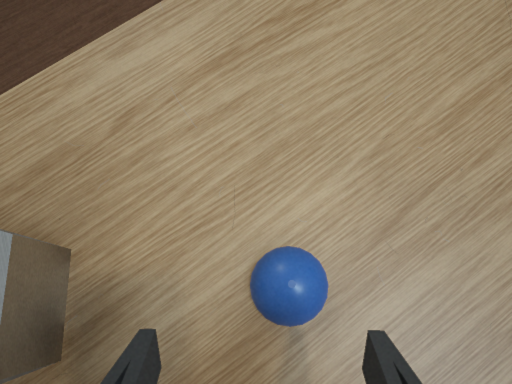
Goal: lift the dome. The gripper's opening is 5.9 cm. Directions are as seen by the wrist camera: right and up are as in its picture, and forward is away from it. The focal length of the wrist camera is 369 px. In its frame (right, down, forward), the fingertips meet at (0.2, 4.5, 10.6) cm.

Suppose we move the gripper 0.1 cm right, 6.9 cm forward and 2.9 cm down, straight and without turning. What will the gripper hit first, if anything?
The table

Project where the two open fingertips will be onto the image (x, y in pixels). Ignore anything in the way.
(198, 348) and (322, 349)

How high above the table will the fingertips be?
-1.5 cm

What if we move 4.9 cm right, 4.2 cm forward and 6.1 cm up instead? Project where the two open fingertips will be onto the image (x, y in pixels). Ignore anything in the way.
(307, 151) and (455, 151)

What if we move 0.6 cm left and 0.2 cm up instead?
(139, 340) and (344, 341)

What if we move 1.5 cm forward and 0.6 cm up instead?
(170, 311) and (351, 312)
